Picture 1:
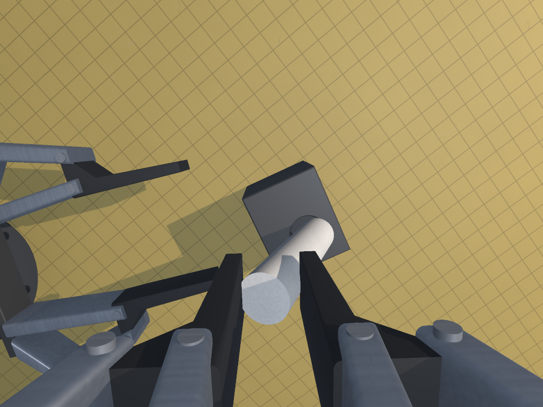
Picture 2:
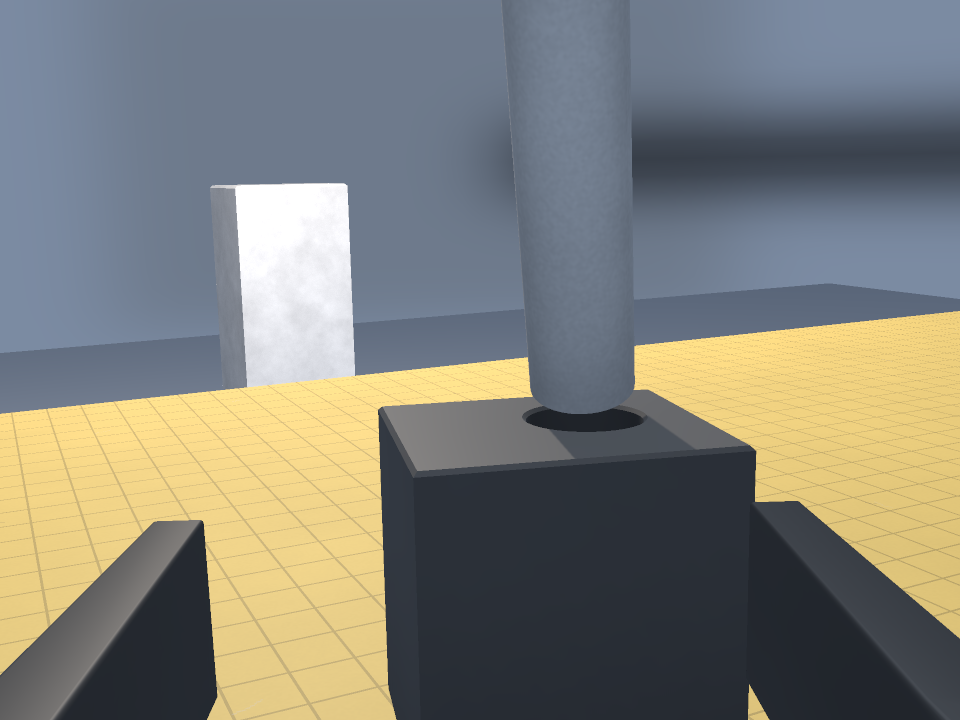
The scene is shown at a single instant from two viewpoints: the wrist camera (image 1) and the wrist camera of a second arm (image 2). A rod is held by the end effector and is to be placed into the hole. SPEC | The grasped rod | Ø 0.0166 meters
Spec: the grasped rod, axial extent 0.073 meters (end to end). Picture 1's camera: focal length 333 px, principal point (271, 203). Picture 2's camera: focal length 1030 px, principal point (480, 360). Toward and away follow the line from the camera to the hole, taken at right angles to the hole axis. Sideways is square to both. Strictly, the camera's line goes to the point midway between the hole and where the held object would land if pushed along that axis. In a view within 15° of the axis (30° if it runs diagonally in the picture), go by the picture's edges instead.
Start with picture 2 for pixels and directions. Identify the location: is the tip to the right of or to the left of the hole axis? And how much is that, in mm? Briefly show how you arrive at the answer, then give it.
Tip at (582, 384), hole at (584, 416)
Gap along the axis ≈ 4.3 mm
Pushed straight in, it lands at (582, 410)
Its miss has a component of 2.4 px to the left
Scale that way ≈ 6.34 px/mm
Offset = 2.4 / 6.34 = 0.4 mm
=> Left, 0.4 mm
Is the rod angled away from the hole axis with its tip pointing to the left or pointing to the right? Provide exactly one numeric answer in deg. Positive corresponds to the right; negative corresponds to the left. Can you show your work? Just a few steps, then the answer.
Tip at (582, 384)
50 mm back along its center line: (568, 72)
If it were straight, that would be at (582, 59)
The difference has a component of 12.8 px to the left
At about 7.04 px/mm, that's 12.8 / 7.04 = 1.8 mm
Its back end leans asin(1.8 / 50) = 2° that way, so its tip points to the right
=> 2
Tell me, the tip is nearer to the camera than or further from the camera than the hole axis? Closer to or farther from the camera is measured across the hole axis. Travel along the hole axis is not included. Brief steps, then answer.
Picture 2: tip at (582, 384), hole at (584, 416)
Picture 1: tip at (317, 234), hole at (308, 233)
Let g be the gap along the axis, d the offset away from picture 2's camera, and s the offset to the right in picture 2
s ≈ -0.4 mm
In picture 2 it looks 5.1 mm out along the axis: 0.97 g + 0.23 d = 5.1
In picture 1 it looks 4.0 mm across the axis (right is positive): 0.95 d - 0.31 s = 4.0
Solving: g = 4.3 mm, d = 4.1 mm
=> Further
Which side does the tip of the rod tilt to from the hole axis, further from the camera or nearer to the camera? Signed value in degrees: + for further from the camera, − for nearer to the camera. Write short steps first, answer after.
If it were straight, the rod would be seen about 78° from end-on
It's seen about 57° from end-on
Its back end leans 78 - 57 = 21° nearer to the camera, so its tip points further from the camera
=> 21
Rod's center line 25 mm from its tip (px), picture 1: (304, 249)
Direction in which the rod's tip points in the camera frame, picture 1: [0.35, -0.18, 0.92]
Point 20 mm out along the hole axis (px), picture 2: (584, 289)
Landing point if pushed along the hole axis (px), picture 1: (316, 231)
